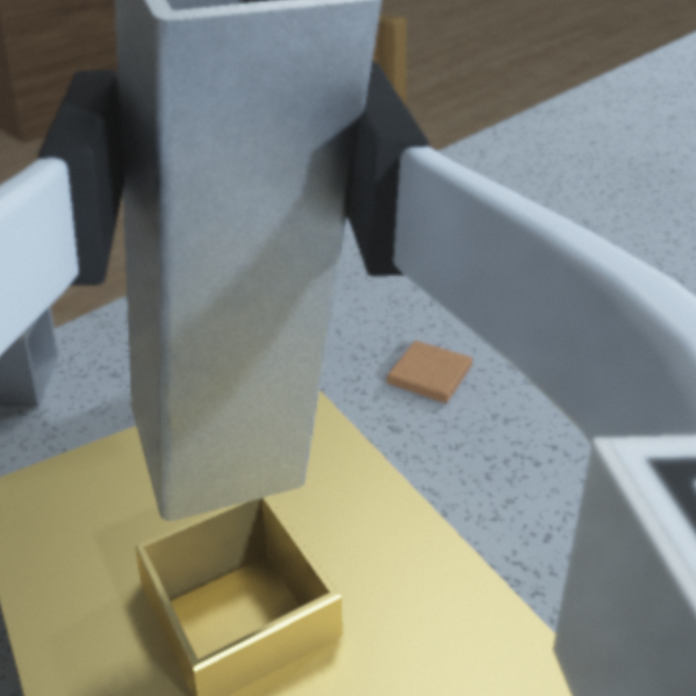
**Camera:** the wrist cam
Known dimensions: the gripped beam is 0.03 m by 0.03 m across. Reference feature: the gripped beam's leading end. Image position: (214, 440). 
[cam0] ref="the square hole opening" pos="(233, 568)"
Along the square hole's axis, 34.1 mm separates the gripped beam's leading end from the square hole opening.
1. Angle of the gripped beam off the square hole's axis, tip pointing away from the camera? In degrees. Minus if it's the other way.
13

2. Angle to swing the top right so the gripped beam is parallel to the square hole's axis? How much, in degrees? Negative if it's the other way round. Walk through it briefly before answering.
Tip at (214, 440)
50 mm back along its center line: (223, 261)
If it were straight, that would be at (191, 227)
The difference has a component of 27.7 px right
At about 5.56 px/mm, that's 27.7 / 5.56 = 5.0 mm
Its top leans asin(5.0 / 50) = 6° that way, so its tip points left
So: -6

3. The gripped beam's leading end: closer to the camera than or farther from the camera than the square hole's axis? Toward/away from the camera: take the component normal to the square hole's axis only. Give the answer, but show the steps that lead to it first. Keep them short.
Tip at (214, 440), square hole at (233, 568)
Gap along the axis ≈ 34.1 mm
Pushed straight in, it lands at (227, 560)
Its miss has a component of 8.5 px farther from the camera
Scale that way ≈ 3.78 px/mm
Offset = 8.5 / 3.78 = 2.2 mm
So: farther

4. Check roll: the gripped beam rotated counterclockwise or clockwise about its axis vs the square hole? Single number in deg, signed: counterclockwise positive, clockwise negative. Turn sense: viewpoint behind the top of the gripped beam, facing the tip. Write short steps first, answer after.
Across its tip, its midline runs from (144, 457) to (282, 424)
Matched to the square hole, that would run from (147, 466) to (277, 415)
So it's rolled about 9° clockwise
So: -9

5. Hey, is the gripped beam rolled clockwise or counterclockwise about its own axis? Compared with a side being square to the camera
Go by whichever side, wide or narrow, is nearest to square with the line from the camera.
counterclockwise

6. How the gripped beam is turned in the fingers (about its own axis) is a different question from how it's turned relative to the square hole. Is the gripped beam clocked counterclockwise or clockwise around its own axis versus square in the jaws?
counterclockwise
